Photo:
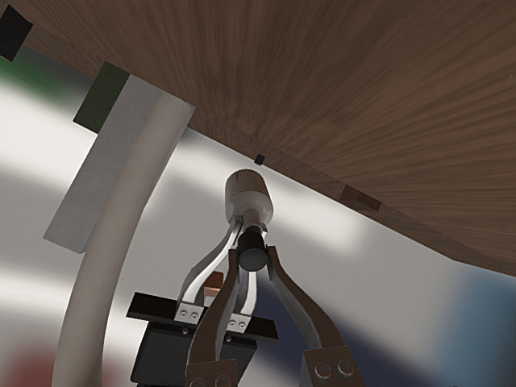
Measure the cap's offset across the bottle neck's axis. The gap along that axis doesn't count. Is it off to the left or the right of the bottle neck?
left
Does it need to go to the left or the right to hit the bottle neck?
right
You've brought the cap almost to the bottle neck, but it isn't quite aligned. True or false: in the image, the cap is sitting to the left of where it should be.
True
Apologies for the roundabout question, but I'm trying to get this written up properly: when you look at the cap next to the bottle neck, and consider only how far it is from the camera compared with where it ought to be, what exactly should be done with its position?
Move it closer to the camera
